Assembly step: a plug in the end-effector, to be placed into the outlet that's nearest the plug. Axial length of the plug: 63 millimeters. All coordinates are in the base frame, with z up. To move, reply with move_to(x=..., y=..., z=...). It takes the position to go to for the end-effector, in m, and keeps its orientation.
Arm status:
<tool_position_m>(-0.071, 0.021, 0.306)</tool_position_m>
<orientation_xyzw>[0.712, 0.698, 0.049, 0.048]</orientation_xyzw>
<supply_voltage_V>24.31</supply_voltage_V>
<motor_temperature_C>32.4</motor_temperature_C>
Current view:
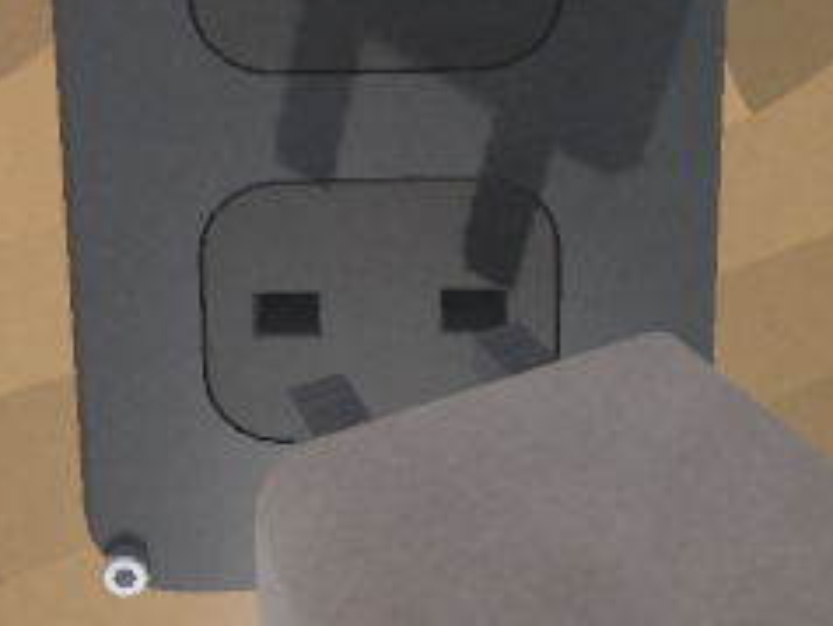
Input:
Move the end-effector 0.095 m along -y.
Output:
move_to(x=-0.071, y=-0.074, z=0.306)
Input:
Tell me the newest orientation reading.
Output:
[0.712, 0.698, 0.049, 0.048]
